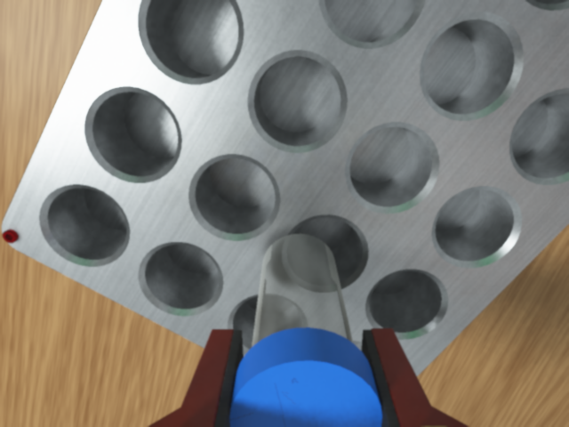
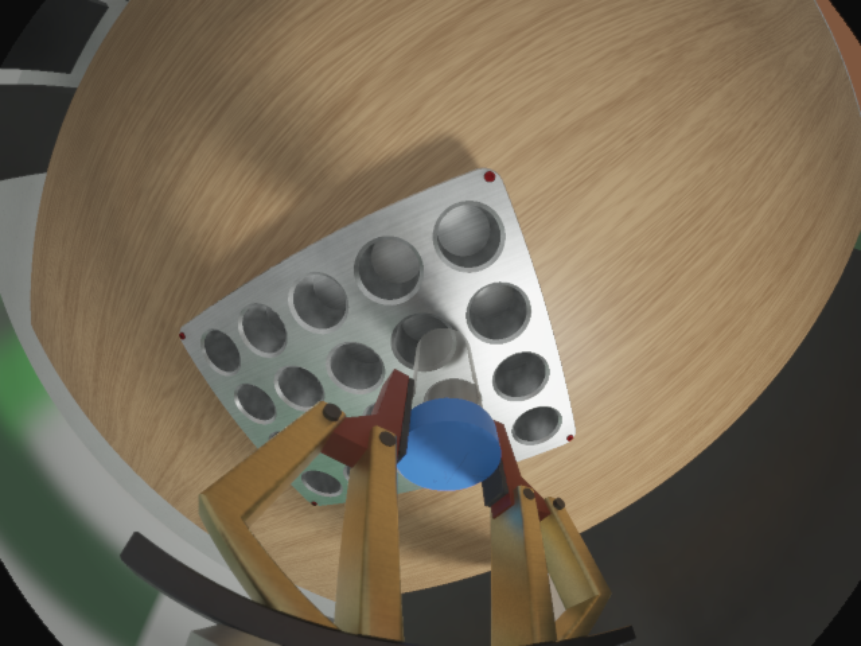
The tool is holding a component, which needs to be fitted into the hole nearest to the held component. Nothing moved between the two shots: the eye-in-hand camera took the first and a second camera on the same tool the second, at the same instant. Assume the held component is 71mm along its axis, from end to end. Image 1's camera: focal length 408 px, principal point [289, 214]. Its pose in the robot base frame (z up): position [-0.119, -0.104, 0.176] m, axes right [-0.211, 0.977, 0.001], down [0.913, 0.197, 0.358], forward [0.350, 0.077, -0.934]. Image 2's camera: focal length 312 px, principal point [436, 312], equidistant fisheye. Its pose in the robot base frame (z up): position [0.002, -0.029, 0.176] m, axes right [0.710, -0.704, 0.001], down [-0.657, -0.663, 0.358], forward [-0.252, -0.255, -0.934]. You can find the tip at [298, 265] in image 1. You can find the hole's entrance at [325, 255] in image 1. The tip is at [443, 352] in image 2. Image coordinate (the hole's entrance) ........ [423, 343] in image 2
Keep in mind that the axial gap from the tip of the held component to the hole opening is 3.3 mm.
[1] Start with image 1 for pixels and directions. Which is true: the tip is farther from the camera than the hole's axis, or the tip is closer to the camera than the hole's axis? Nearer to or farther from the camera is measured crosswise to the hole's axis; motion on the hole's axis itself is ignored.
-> Farther
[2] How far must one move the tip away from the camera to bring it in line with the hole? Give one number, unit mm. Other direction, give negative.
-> -1.6
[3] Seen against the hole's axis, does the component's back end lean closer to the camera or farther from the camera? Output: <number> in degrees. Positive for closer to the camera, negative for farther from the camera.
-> 0
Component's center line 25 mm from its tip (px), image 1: [300, 302]
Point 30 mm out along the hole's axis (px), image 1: [332, 297]
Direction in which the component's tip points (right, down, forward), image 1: [0.00, -0.36, 0.93]
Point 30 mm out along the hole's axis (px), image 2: [420, 375]
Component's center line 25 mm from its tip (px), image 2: [444, 379]
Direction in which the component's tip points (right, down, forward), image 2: [0.00, -0.36, 0.93]
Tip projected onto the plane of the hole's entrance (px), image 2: [443, 349]
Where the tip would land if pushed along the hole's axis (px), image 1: [298, 261]
